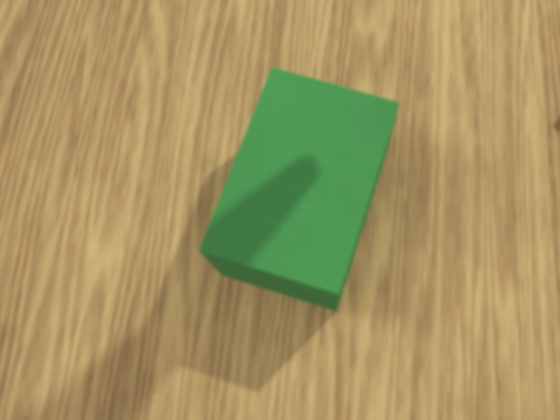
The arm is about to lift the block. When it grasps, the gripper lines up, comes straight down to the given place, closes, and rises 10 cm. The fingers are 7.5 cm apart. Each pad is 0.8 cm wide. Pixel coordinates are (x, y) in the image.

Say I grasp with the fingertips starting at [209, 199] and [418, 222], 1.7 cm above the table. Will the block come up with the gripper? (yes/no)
yes
